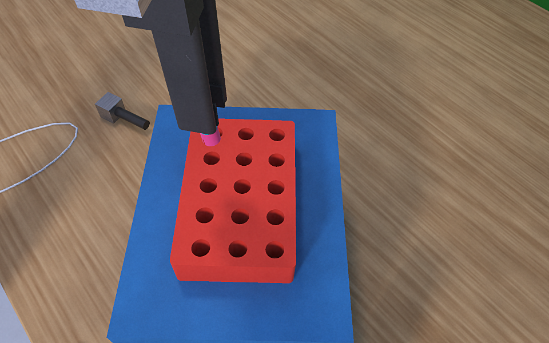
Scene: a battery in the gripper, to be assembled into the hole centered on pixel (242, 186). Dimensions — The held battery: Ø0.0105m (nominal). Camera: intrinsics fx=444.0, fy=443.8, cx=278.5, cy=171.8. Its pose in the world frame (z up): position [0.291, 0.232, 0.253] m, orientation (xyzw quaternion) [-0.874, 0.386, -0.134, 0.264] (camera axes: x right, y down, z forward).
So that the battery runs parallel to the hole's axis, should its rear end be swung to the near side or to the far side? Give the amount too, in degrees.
Can't tell exactly from this view: somewhere between 15.0° to the near side and 12.0° to the far side. I'd look again from closer, or from another side.
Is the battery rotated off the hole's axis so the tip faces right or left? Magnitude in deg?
Can't tell exactly from this view: probably between 4.0° left and 24.0° right. I'd look again from closer, or from another side.
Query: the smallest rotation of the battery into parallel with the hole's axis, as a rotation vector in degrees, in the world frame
[5, 3, 0]
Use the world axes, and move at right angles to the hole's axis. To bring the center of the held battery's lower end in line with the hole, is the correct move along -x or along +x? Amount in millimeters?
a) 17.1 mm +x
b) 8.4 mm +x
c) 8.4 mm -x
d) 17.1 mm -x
b
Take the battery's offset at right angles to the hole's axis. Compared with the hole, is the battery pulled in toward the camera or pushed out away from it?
Pushed out
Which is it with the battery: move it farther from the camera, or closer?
Move it closer to the camera, 5.5 mm.
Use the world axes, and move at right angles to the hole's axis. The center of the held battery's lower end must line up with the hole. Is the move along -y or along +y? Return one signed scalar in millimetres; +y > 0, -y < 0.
-14.0
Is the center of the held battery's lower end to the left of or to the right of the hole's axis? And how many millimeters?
Left, 15.4 mm
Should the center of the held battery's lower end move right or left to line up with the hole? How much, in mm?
Right, 15.4 mm
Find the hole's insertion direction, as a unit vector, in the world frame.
[0.00, 0.00, -1.00]
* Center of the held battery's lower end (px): (211, 139)
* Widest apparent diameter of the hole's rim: 17 px
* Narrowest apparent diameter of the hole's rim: 14 px
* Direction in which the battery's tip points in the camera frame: [0.07, 0.58, 0.81]
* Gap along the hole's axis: 45.1 mm
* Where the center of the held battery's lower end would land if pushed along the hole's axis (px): (218, 182)
